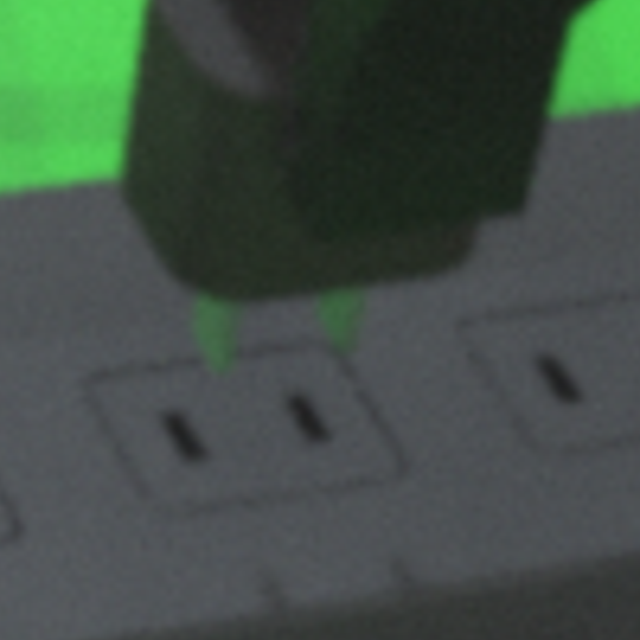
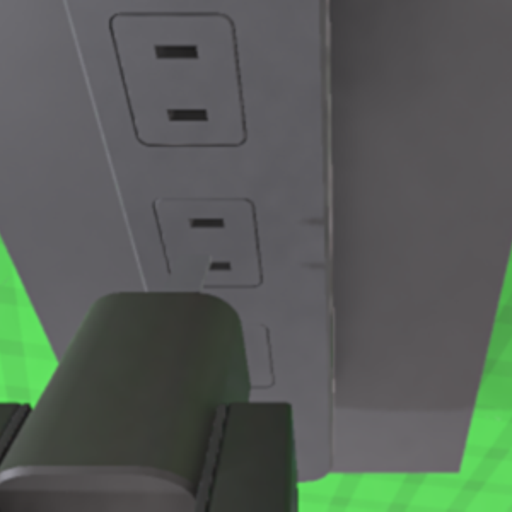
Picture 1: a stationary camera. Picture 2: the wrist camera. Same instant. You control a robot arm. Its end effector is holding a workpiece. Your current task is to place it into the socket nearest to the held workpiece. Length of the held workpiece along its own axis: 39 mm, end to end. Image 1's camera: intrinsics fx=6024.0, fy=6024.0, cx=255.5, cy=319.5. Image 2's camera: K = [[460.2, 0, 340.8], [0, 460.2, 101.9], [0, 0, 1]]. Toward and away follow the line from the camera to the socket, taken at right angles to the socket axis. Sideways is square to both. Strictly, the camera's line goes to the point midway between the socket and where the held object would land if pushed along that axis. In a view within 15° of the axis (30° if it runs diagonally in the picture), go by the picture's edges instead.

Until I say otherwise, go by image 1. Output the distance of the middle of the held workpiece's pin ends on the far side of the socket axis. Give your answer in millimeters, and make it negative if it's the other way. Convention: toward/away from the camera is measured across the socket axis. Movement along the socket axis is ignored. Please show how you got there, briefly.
Image 1: tip at (273, 345), socket at (245, 427)
Image 2: tip at (200, 279), socket at (210, 245)
Let g be the gap along the axis, d the offset away from image 1's camera, and s the offset to the right in image 1
s ≈ 1.4 mm
In image 1 it looks 8.0 mm out along the axis: 0.78 g + 0.63 d = 8.0
In image 2 it looks 0.2 mm across the axis (right is positive): -0.99 d + 0.12 s = 0.2
Solving: g = 10.3 mm, d = 0.0 mm
Answer: 0.0
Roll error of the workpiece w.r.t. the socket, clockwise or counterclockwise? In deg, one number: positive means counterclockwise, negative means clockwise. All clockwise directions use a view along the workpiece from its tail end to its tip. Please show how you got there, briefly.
Across its tip, its midline runs from (203, 355) to (343, 335)
Matched to the socket, that would run from (203, 355) to (343, 335)
So it's rolled about 0°
Answer: 0
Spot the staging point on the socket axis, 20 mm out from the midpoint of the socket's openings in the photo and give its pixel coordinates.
(273, 261)
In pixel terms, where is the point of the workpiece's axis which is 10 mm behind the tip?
(288, 261)
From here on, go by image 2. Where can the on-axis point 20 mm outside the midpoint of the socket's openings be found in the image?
(182, 326)
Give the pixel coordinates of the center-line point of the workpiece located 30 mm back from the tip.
(142, 449)
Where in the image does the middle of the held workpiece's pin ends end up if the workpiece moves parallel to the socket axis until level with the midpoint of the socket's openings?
(213, 241)
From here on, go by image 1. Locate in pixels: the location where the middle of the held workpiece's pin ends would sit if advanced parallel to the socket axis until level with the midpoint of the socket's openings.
(259, 430)
